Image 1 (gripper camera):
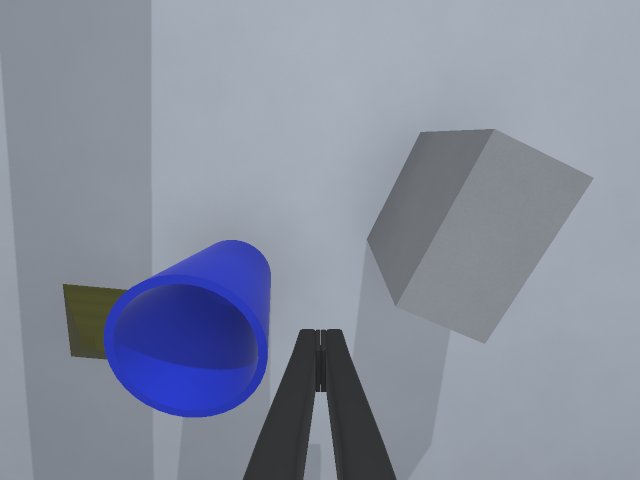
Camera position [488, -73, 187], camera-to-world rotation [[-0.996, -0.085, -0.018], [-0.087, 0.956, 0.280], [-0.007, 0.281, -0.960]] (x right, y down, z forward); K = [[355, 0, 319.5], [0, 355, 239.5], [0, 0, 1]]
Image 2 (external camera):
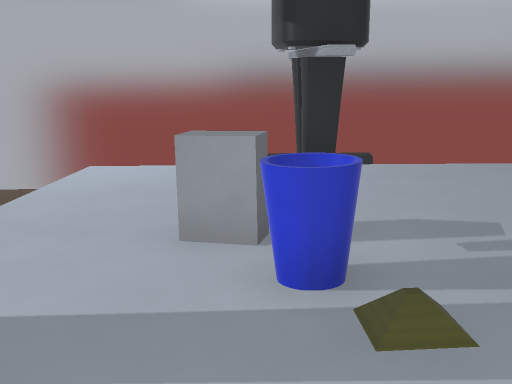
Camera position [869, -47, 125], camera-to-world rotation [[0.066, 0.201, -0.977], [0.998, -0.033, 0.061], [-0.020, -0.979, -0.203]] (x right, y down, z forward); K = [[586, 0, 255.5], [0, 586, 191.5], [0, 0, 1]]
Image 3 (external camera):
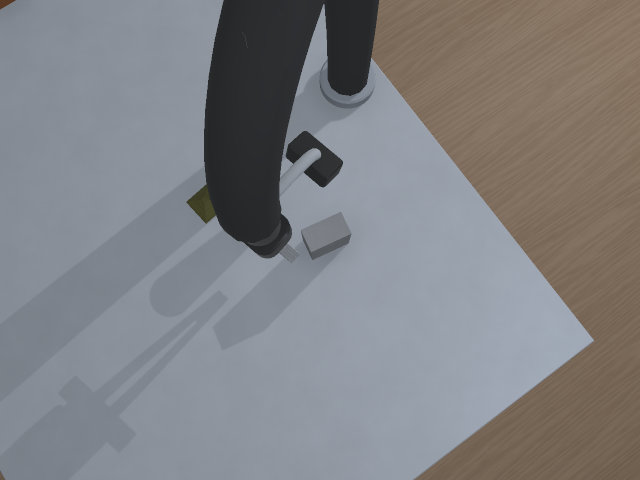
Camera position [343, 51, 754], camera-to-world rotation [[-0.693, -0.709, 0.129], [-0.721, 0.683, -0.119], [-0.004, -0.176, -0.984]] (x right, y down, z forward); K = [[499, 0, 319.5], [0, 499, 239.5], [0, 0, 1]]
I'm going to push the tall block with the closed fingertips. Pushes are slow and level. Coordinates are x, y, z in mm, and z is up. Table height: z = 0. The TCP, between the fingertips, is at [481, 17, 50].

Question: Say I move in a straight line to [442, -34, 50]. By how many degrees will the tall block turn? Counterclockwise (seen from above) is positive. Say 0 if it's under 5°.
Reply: 0

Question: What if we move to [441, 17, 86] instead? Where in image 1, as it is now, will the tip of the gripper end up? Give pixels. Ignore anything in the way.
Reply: [435, 419]

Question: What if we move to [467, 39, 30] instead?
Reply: [345, 366]
